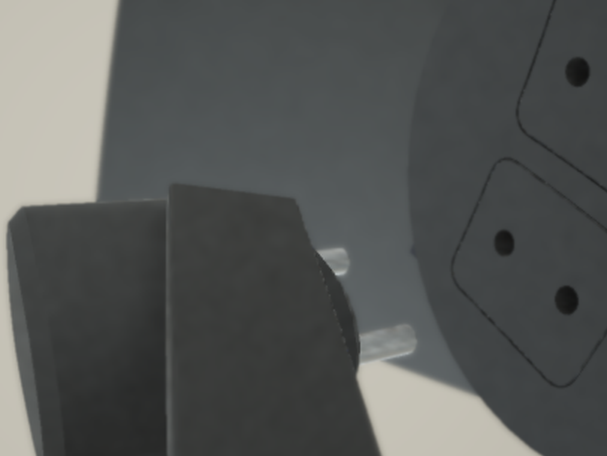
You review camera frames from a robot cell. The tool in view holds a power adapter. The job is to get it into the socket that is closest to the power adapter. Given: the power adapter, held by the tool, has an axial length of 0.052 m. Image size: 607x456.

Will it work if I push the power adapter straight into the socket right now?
Yes. It's lined up and straight, so slide it straight in.
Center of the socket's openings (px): [534, 270]
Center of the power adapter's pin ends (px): [374, 297]
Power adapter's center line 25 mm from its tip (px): [226, 319]
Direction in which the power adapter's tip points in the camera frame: [0.91, -0.06, 0.41]
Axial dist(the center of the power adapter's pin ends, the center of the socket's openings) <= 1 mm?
No
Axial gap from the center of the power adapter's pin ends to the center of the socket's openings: 41.9 mm
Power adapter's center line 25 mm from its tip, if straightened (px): [227, 318]
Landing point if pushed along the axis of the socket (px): [534, 269]
